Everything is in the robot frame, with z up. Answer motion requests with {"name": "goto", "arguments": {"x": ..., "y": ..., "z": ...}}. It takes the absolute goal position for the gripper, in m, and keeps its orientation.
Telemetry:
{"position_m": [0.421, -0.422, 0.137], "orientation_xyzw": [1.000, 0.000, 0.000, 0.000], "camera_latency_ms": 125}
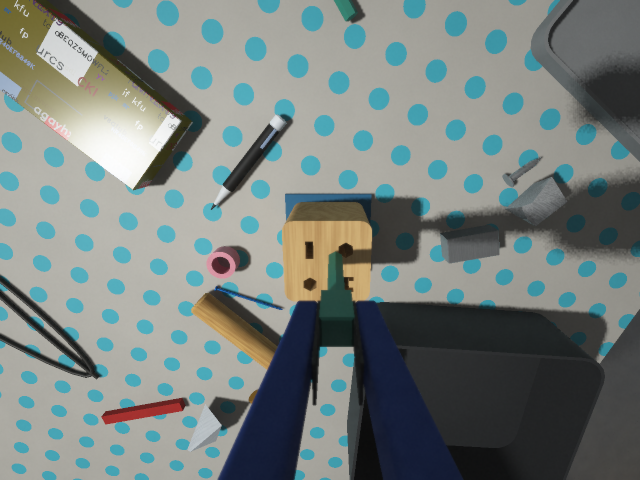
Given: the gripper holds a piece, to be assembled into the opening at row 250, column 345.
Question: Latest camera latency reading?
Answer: 125 ms
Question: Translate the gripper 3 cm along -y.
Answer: {"name": "goto", "arguments": {"x": 0.421, "y": -0.452, "z": 0.137}}
